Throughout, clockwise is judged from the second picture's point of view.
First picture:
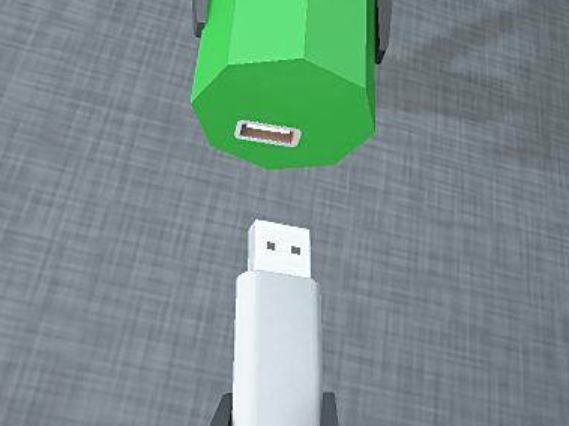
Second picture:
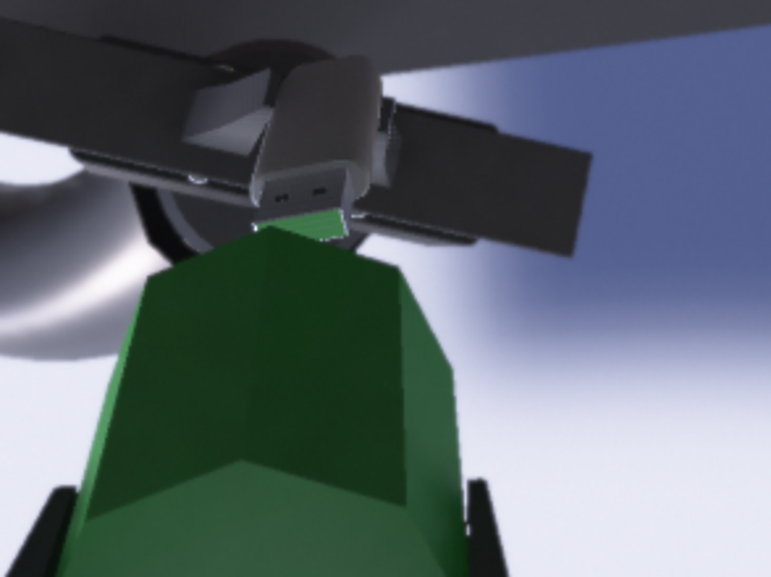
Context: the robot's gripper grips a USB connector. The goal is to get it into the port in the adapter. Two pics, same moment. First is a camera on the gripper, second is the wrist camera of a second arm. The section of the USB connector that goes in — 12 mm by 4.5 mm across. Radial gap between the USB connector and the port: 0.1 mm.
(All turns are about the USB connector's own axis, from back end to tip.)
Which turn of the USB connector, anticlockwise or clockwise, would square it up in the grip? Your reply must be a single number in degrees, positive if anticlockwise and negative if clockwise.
-27
